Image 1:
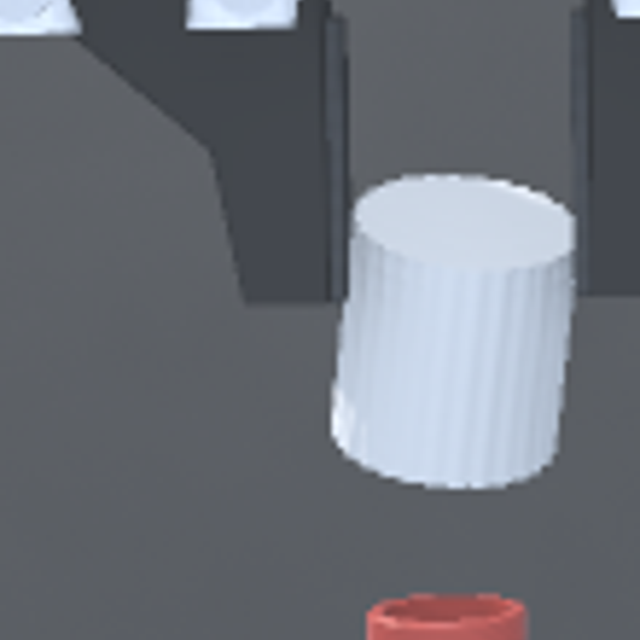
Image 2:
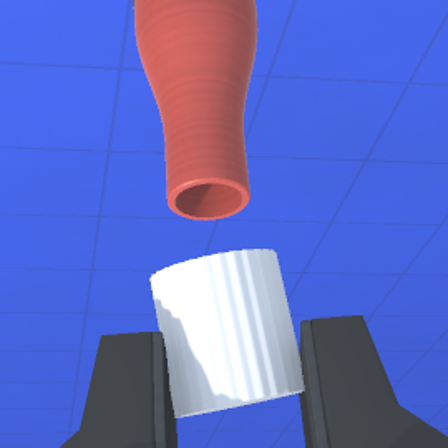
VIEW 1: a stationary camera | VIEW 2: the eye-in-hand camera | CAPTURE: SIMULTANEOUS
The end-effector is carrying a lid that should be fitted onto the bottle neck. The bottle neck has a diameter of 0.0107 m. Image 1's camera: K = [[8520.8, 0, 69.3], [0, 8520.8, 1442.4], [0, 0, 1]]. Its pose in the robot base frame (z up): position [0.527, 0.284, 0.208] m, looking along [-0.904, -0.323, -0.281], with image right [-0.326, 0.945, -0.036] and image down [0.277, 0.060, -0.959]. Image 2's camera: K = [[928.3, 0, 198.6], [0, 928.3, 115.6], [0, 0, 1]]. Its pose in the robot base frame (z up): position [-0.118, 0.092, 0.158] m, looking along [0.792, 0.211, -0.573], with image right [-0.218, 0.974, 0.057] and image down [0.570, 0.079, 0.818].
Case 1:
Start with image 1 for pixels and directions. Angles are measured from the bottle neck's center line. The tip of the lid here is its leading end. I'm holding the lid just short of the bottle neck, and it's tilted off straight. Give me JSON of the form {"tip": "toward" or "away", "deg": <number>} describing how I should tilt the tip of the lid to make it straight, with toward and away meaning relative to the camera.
{"tip": "toward", "deg": 16}
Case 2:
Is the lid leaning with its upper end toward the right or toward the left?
Its upper end is leaning toward the right.
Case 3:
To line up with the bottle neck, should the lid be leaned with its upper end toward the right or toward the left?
Its upper end should be leaned toward the left.
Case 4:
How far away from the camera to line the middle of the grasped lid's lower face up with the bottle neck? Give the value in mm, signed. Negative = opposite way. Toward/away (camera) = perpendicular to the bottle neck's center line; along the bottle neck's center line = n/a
-3.7
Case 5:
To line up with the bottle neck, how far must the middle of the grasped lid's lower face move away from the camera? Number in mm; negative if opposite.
-3.7
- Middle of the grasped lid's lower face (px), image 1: [443, 437]
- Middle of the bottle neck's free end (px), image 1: [446, 609]
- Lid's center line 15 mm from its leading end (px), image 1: [465, 235]
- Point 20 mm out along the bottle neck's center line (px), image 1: [439, 314]
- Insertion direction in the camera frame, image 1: [0.04, 0.96, 0.28]
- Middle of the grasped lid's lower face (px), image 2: [213, 266]
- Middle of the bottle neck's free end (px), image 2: [208, 200]
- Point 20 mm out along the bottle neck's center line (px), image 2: [219, 350]
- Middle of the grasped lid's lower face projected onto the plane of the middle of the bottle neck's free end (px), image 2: [207, 186]
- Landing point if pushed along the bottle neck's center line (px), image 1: [447, 598]
